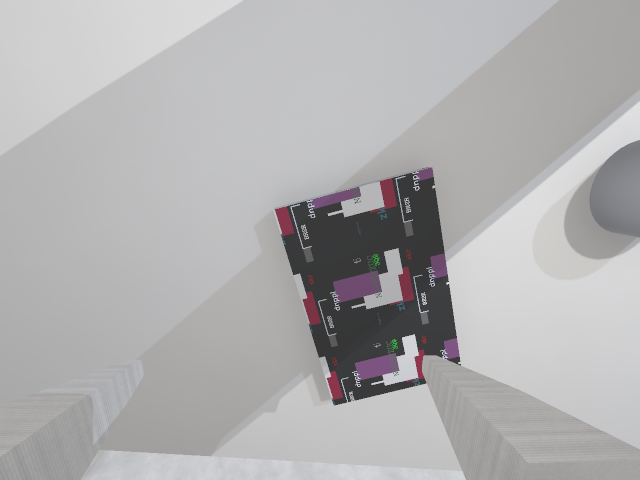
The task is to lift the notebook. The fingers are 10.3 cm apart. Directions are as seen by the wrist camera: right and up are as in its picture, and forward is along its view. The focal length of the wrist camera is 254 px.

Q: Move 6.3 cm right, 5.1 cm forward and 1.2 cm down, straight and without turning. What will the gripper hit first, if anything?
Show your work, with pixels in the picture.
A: Path of the gripper's tip: [284, 364] to [408, 341]
Height above the table: 8.4 cm to 3.9 cm
Nothing is in the way.
Answer: Nothing

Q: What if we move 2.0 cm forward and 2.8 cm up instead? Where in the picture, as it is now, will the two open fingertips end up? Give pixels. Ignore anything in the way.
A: [173, 280] and [404, 279]

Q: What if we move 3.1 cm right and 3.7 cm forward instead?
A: [254, 330] and [453, 328]

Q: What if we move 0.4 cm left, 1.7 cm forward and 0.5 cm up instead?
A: [162, 335] and [398, 332]
